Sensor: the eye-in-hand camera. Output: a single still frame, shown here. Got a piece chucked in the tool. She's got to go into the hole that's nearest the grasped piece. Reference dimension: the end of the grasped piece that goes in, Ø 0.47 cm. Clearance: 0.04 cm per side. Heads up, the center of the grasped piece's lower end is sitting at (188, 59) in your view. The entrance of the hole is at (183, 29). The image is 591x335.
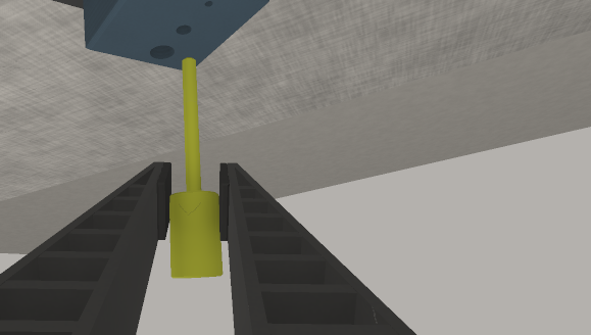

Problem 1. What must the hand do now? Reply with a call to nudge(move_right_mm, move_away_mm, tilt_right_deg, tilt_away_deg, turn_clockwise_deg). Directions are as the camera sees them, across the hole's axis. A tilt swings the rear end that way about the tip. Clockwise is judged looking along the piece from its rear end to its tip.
nudge(-0.3, 0.2, 6, -4, 0)
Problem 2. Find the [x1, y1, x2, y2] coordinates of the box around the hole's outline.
[176, 25, 191, 34]
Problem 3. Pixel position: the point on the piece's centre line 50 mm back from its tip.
(194, 207)
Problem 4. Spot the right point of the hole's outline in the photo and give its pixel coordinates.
(191, 28)
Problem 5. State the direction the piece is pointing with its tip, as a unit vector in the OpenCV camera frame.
[-0.05, -0.96, 0.29]
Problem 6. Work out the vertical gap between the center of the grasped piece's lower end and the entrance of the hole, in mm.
12.1 mm
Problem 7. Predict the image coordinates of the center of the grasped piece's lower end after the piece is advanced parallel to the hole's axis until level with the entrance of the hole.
(184, 29)
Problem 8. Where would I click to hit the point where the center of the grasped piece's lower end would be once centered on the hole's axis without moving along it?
(188, 59)
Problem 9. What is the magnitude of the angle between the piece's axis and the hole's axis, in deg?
7°
